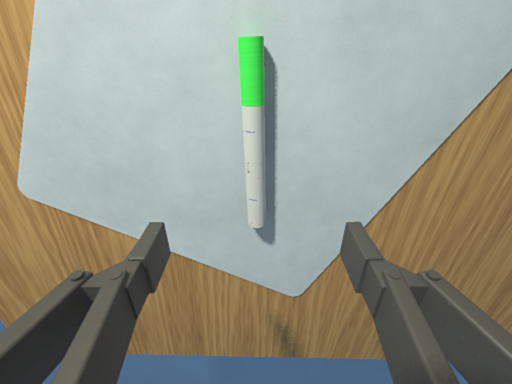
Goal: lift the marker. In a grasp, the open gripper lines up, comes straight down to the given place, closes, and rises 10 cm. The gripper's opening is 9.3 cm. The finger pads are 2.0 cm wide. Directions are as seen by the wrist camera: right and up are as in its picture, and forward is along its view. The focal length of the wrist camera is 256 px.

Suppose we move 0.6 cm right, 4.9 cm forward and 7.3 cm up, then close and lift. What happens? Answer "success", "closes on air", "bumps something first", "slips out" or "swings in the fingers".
success

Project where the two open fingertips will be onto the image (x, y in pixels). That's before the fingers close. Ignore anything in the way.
[199, 125] and [327, 125]

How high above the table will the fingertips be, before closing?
0.6 cm

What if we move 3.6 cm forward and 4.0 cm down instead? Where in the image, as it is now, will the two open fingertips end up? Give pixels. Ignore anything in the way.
[186, 287] and [324, 287]

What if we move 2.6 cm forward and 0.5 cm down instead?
[182, 238] and [328, 238]

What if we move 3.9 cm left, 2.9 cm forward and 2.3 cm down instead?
[123, 266] and [266, 265]

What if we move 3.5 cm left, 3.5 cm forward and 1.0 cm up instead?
[134, 214] and [272, 213]

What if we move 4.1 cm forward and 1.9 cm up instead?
[188, 200] and [322, 200]

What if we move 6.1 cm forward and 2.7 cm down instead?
[195, 258] and [315, 258]

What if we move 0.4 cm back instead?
[165, 239] and [344, 239]
